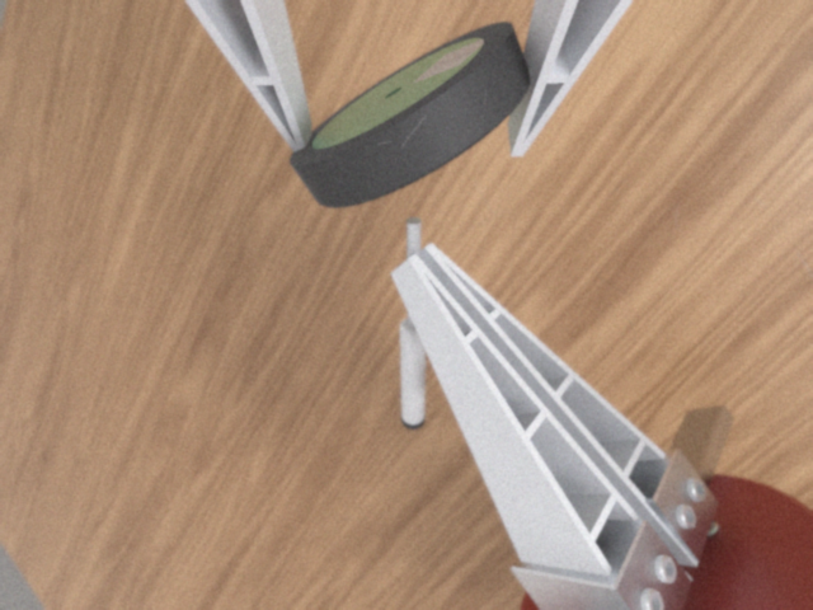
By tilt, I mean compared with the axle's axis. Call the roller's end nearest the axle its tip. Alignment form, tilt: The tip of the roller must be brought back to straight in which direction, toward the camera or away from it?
The tip must be brought back 2.8° away from the camera.

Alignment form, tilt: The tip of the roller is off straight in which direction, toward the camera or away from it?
The tip is off straight by 2.8° toward the camera.

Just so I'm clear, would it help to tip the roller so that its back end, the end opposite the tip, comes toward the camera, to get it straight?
Yes

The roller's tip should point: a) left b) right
a

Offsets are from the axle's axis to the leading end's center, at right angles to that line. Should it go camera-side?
Yes.

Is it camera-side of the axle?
No.
